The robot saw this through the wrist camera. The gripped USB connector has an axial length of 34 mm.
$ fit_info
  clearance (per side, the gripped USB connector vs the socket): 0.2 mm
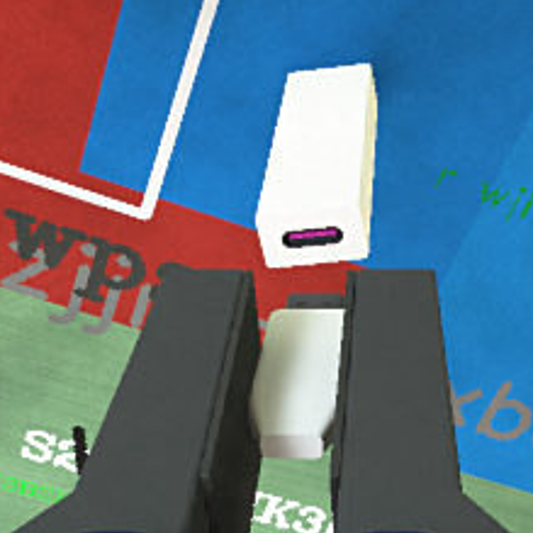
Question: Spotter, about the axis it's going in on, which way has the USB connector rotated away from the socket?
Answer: Clockwise
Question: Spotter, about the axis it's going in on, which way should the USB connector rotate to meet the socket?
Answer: Counterclockwise
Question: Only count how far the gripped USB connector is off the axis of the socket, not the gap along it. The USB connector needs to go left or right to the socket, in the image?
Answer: Left
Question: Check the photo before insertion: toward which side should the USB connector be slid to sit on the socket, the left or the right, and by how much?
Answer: The left, 1.8 mm
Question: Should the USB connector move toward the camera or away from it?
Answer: toward
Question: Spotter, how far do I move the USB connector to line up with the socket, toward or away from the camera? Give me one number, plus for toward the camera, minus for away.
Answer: +8.2 mm
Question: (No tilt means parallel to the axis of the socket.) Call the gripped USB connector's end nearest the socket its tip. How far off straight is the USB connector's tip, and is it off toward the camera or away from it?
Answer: 7.0°, away from the camera
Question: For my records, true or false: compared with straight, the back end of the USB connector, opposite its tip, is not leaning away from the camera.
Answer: True
